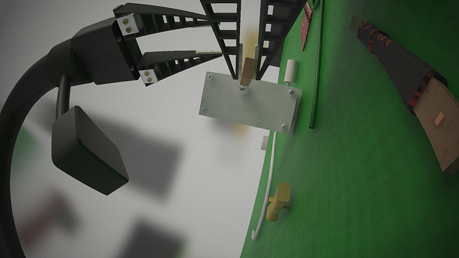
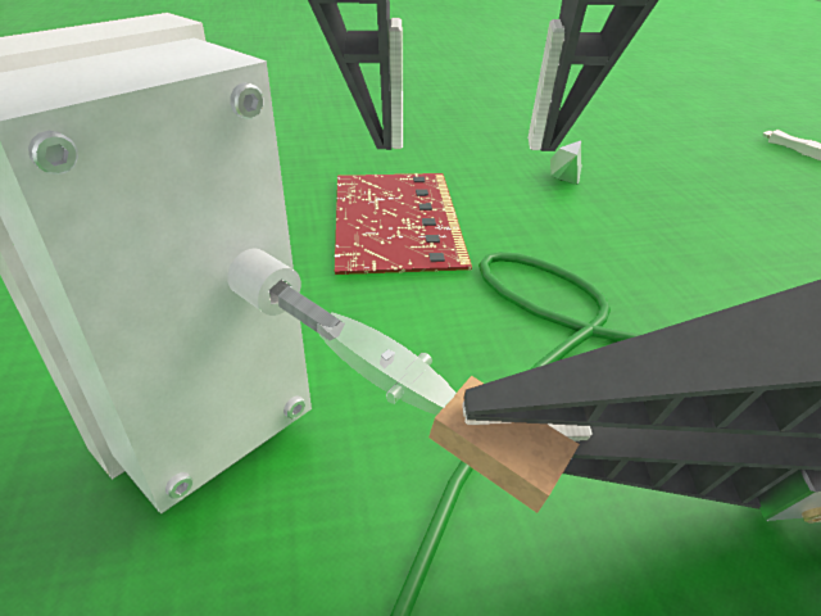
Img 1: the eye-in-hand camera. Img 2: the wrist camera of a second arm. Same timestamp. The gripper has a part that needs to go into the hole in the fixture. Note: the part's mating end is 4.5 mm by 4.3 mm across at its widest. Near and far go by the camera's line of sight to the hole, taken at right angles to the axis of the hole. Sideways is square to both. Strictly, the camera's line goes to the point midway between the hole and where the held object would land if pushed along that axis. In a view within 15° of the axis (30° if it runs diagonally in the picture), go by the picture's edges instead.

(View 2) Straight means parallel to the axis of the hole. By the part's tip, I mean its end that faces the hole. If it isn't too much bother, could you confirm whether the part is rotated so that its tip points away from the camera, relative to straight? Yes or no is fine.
No
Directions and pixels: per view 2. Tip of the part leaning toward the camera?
Yes
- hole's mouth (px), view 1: [242, 87]
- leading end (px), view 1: [242, 87]
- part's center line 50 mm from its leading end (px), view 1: [247, 72]
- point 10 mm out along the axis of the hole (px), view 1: [240, 86]
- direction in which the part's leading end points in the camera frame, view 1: [0.01, -0.04, 1.00]
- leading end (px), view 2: [285, 296]
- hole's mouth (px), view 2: [280, 292]
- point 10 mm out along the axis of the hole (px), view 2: [313, 313]
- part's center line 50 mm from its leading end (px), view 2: [506, 443]
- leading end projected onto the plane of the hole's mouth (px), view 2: [279, 292]
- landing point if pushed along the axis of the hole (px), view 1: [242, 87]
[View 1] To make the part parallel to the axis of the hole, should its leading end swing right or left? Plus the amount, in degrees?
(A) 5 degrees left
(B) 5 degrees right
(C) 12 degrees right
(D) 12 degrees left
C
